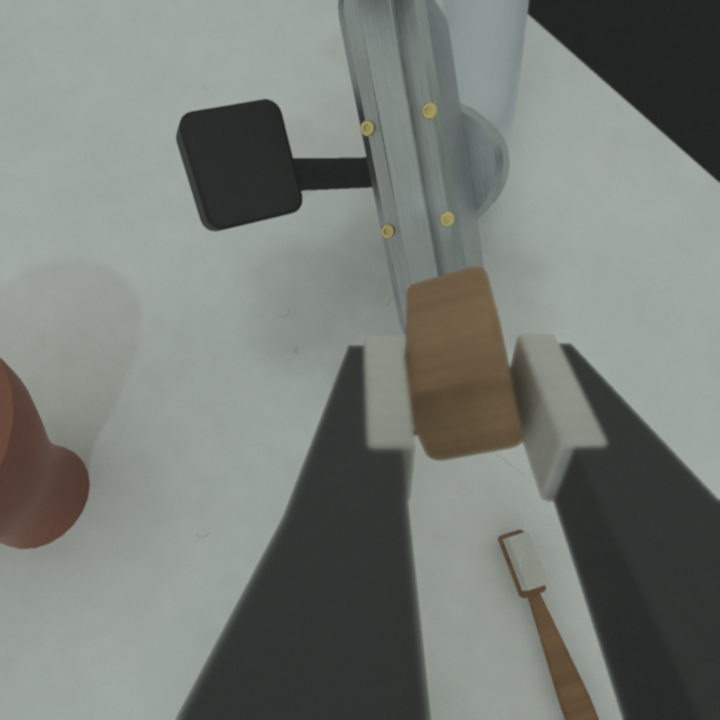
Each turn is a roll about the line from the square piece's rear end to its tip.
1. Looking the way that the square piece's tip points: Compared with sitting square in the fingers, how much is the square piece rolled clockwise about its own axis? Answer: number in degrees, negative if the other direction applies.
-21

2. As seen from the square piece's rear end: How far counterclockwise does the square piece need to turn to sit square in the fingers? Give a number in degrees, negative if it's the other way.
-21
